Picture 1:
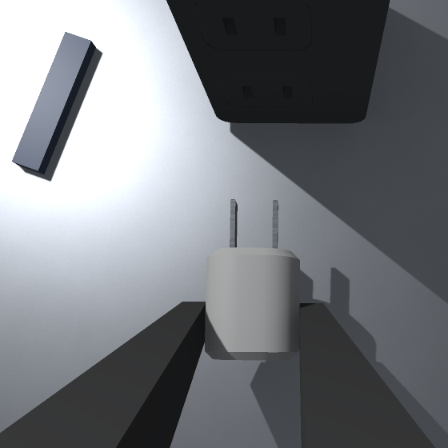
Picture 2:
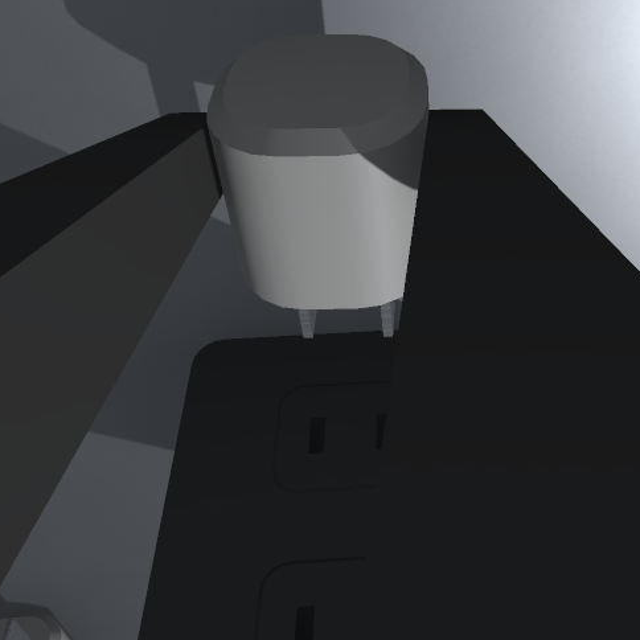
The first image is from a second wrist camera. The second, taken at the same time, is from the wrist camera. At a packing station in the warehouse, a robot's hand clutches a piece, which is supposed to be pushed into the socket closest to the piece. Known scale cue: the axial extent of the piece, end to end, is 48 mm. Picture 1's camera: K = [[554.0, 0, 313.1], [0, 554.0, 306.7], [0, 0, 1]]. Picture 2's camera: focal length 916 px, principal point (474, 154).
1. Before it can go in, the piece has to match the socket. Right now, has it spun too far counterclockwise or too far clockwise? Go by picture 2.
clockwise

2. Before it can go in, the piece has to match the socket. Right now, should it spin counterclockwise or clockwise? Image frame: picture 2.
counterclockwise

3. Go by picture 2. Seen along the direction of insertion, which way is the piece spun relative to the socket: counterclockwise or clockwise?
It's spun clockwise.

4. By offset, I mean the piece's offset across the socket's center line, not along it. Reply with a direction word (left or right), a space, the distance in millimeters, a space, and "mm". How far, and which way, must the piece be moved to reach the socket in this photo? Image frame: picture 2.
left 2.6 mm

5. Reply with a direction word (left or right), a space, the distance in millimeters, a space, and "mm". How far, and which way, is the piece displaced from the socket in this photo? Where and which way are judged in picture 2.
right 2.6 mm

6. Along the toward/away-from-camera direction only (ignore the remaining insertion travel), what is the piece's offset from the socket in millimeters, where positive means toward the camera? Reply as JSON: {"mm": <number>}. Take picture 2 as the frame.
{"mm": 3.6}
